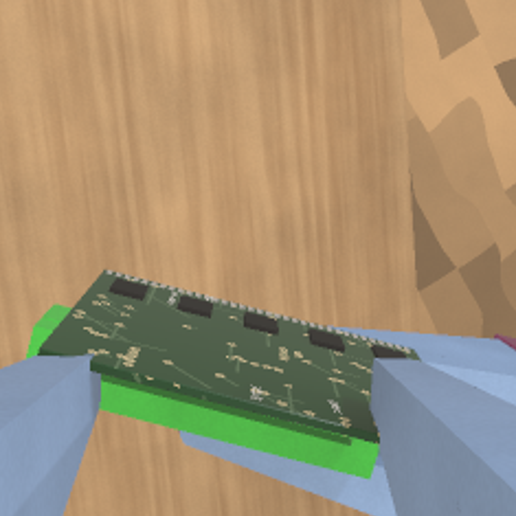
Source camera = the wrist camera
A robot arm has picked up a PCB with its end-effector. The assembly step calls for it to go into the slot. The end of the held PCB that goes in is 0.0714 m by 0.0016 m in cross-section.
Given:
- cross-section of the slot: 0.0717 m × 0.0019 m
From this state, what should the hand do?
Move the PCB 11 mm left and 24 mm away from the camera. Then slide it straight in.
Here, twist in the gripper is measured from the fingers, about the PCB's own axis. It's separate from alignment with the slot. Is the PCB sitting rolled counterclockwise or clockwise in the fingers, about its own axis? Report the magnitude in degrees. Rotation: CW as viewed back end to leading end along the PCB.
clockwise, 13°
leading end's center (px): [259, 312]
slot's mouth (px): [204, 403]
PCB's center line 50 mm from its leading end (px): [263, 382]
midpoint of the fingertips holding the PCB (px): [237, 380]
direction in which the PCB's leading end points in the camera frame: [-0.02, -0.13, 0.99]
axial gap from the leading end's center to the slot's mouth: 6 mm
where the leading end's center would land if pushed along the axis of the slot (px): [259, 306]
